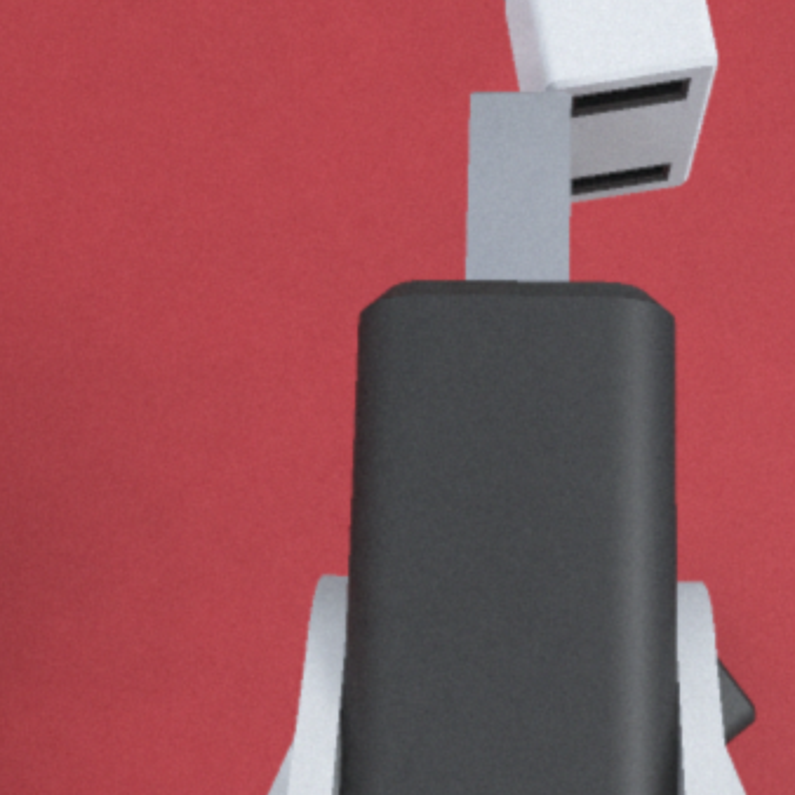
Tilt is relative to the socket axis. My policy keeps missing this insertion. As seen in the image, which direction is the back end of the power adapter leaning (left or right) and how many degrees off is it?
Left, 10 degrees

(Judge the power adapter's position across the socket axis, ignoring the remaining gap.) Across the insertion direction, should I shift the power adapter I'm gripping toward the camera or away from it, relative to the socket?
I should shift it away from the camera.

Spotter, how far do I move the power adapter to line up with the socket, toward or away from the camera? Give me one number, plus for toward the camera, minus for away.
-5 mm

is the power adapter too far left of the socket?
yes

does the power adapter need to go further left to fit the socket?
no

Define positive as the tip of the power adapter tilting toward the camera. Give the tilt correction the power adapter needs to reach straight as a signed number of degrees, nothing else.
2

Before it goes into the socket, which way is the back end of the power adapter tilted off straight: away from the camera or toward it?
The back end is tilted 2° toward the camera.

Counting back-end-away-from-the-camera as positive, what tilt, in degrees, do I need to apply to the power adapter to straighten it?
2 degrees
